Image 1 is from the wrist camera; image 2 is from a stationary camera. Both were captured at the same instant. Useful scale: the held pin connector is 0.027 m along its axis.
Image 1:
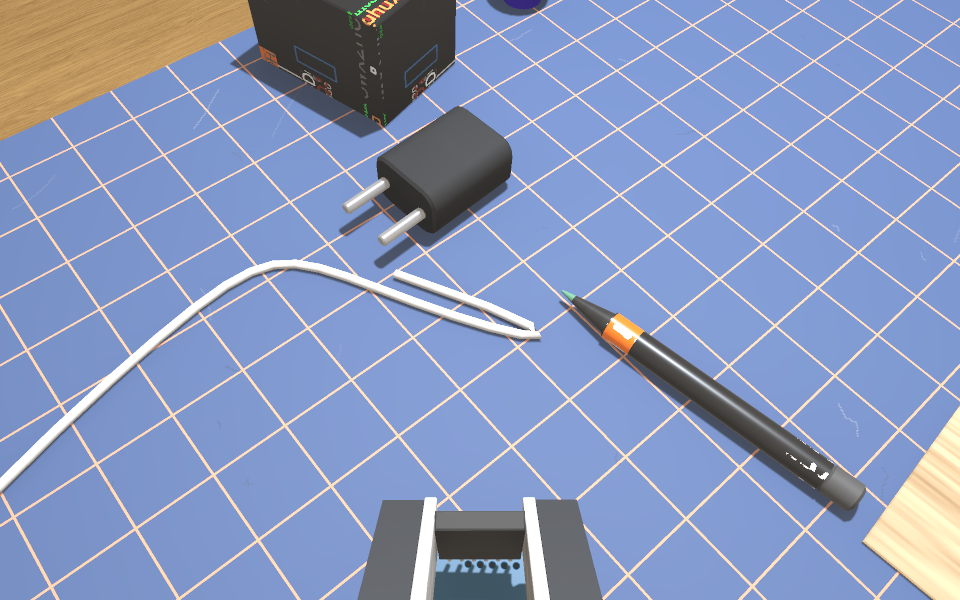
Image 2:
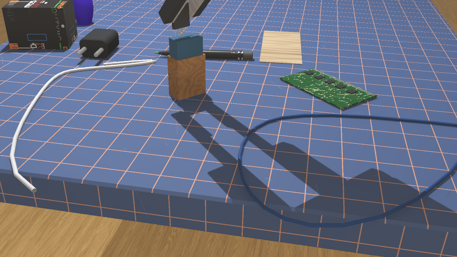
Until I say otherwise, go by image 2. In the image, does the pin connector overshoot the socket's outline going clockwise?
No.
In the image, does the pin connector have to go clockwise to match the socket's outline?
Yes.
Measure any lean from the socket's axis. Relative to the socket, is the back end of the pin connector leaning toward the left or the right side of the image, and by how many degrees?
Toward the left side, 2 degrees
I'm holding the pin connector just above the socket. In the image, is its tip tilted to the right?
Yes
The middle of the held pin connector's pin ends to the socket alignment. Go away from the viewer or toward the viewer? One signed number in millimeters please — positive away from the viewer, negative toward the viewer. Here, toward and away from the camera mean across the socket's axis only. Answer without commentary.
1.7
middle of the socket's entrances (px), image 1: (498, 565)
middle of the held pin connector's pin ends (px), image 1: (479, 559)
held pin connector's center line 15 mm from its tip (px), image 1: (479, 539)
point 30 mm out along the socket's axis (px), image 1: (508, 523)
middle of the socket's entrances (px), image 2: (185, 36)
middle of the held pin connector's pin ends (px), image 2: (181, 34)
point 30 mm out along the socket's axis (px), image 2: (184, 2)
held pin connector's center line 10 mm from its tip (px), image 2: (180, 23)
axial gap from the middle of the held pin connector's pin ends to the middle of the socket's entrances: 2.3 mm
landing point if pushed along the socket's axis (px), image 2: (181, 37)
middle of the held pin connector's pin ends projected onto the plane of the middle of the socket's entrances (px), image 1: (479, 561)
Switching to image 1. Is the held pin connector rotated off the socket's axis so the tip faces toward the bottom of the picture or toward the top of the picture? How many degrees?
0°
